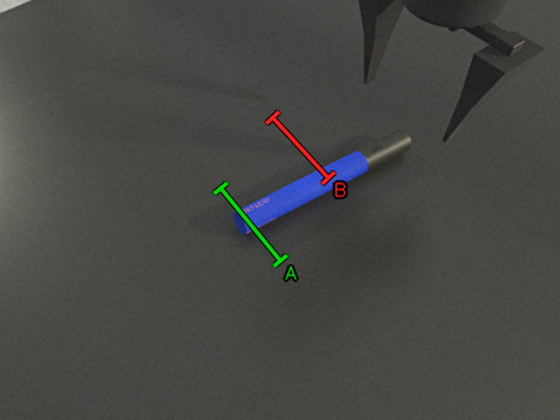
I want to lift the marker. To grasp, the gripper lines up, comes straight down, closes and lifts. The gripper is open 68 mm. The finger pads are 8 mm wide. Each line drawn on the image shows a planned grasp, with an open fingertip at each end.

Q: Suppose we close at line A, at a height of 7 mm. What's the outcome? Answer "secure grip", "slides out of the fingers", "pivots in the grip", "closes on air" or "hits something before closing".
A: secure grip
